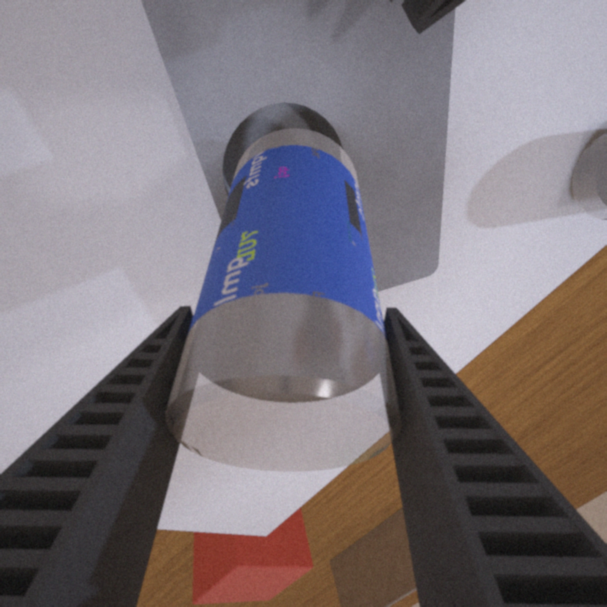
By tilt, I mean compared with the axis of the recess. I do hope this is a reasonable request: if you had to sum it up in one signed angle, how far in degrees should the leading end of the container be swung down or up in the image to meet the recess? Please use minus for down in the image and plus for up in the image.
-13°
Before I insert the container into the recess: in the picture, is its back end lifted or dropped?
Dropped
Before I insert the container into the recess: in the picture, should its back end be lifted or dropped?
Lifted
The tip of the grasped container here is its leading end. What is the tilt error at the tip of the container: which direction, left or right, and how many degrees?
Right, 14°
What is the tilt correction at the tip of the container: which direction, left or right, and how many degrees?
Left, 14°
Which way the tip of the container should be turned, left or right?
It should be turned to the left.
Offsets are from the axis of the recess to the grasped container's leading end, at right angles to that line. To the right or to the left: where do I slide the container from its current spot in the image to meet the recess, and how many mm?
To the left, 2 mm
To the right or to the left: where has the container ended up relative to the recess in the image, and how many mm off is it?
To the right, 2 mm
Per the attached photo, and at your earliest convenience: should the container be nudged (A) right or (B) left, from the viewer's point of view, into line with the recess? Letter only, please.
B
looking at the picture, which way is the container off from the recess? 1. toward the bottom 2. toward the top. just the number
1
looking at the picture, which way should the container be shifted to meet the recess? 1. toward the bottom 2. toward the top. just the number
2
